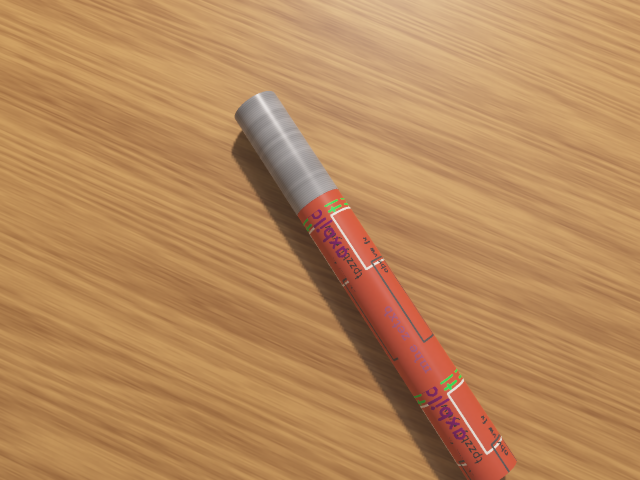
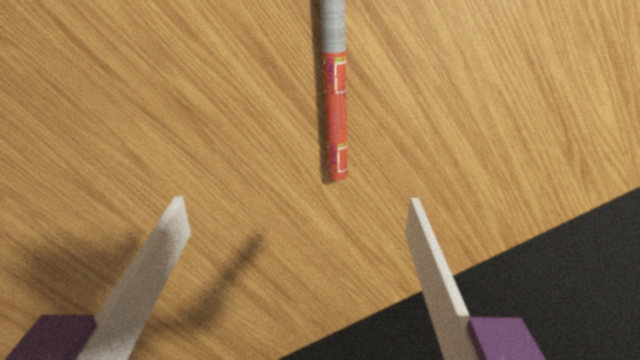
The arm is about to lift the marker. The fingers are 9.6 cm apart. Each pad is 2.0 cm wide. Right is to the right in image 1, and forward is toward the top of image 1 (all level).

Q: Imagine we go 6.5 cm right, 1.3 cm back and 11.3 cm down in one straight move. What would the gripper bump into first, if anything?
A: Nothing
